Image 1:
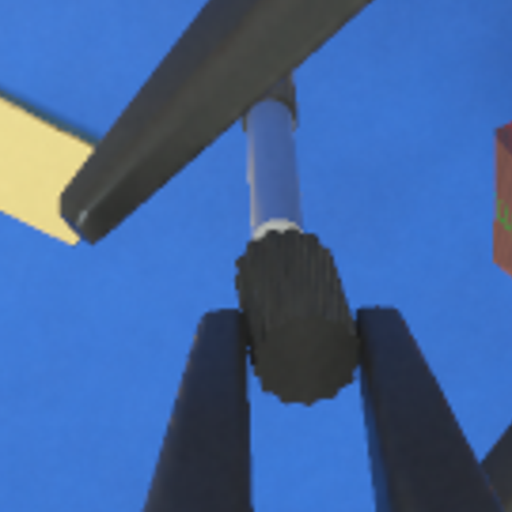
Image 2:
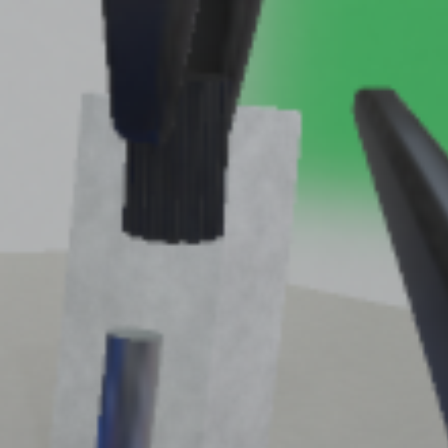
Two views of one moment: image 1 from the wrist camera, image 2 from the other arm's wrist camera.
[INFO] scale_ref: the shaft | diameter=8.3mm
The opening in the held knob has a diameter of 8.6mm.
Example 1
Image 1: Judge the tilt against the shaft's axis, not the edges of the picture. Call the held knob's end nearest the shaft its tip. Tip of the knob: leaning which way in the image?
Left
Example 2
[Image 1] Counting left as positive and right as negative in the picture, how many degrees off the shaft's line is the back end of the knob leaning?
-5°
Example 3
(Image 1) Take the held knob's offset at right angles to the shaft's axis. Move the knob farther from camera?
Yes
